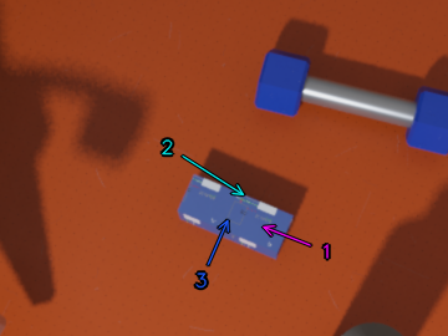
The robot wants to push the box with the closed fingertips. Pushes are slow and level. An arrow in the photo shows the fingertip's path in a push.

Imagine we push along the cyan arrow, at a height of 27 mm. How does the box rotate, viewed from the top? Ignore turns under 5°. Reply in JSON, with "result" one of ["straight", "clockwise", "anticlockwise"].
{"result": "straight"}
